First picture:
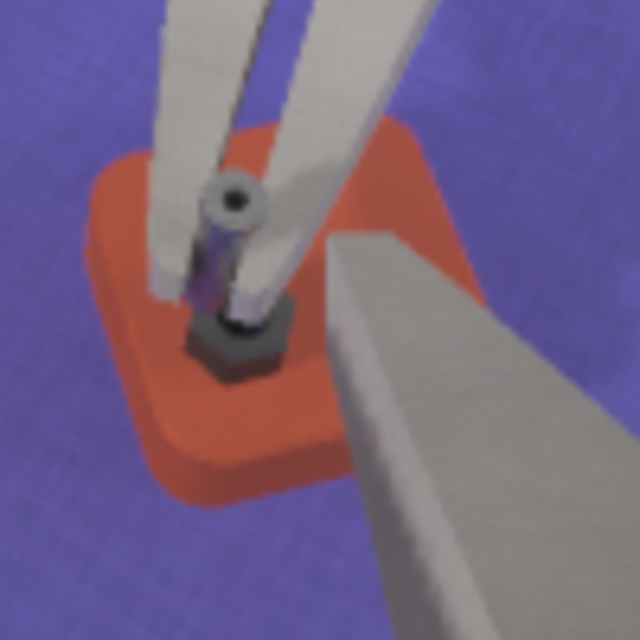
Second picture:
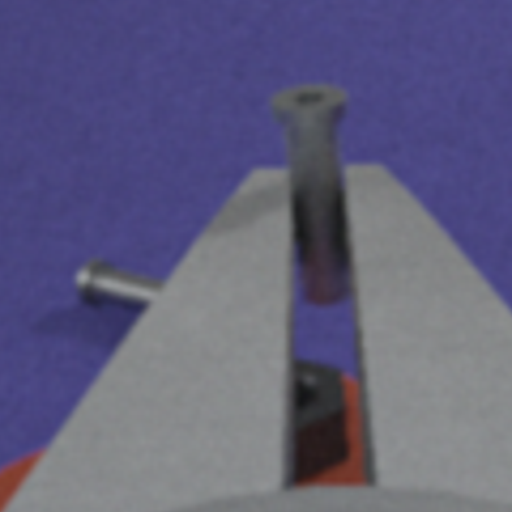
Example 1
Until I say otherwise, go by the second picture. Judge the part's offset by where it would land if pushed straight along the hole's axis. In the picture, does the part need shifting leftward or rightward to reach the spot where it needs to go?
It needs shifting leftward.
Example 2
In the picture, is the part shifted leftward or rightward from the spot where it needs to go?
It's shifted rightward.
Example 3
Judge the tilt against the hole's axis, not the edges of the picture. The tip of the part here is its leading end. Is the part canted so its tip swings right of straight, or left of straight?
Right
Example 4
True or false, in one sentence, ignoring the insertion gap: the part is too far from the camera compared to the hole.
True, it is too far from the camera.
